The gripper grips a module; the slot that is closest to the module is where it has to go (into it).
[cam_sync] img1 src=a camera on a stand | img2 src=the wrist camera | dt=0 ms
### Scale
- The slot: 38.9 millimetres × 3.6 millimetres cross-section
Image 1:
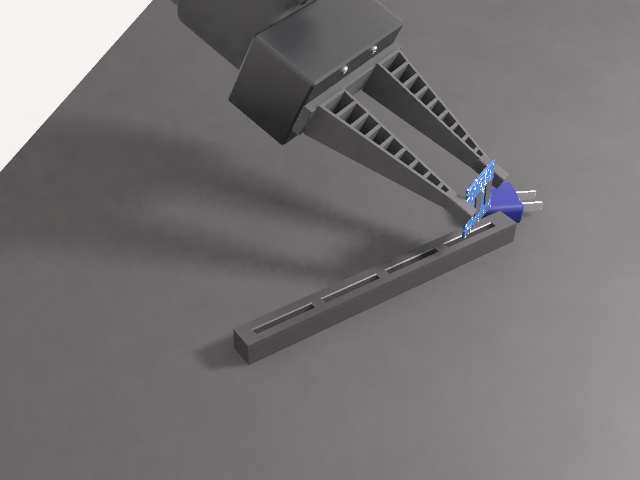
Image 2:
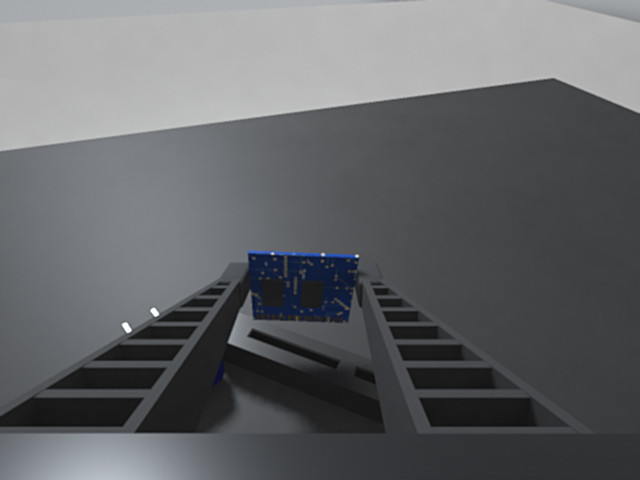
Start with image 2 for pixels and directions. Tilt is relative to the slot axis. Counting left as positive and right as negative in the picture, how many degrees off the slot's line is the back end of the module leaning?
-2.0°
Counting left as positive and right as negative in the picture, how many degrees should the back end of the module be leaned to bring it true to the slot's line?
2.0°
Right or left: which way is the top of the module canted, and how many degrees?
Right, 2.0 degrees
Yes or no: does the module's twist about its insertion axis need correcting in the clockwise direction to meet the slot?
Yes
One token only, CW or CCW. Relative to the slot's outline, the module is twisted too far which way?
CCW
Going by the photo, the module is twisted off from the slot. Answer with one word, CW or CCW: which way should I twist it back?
CW
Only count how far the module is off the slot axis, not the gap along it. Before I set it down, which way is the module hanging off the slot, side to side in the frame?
Right
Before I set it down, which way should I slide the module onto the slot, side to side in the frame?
Left
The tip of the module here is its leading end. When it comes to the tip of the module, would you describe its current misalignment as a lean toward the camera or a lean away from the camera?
Away
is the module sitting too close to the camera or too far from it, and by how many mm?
too far from the camera, 3.7 mm
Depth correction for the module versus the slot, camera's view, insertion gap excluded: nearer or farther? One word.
nearer
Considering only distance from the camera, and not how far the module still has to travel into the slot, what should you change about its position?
Move it closer to the camera
